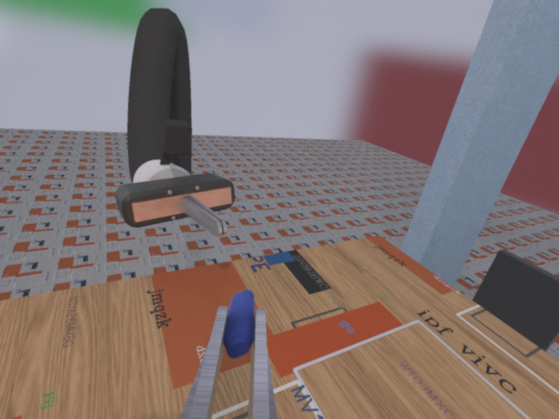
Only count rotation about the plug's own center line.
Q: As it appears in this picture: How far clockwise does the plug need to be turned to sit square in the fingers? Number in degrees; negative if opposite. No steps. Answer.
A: 29

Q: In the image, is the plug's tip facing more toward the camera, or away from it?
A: away

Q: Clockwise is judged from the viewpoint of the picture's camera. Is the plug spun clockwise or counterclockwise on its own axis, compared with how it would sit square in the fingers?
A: counterclockwise

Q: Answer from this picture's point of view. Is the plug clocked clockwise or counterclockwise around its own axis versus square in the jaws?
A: counterclockwise

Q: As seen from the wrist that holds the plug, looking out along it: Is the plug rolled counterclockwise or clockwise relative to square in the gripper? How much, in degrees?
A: counterclockwise, 29°
